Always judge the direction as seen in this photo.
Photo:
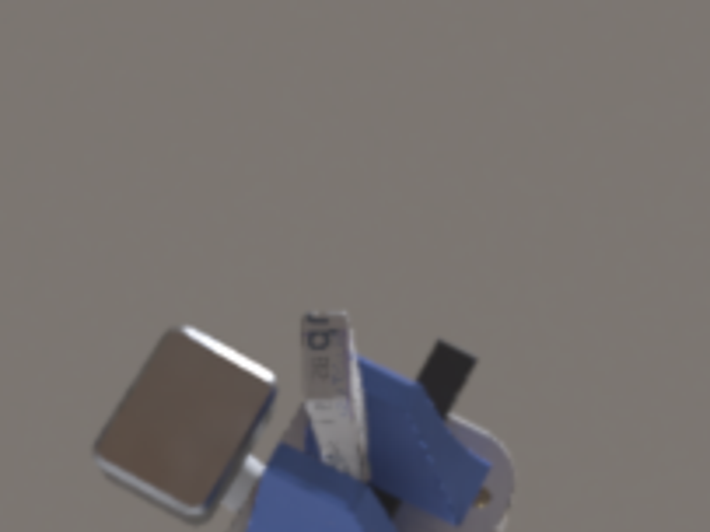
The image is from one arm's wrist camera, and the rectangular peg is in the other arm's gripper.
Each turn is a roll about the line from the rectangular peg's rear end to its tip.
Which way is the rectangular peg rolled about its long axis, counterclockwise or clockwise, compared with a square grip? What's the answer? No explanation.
counterclockwise
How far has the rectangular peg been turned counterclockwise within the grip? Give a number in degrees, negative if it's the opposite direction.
31
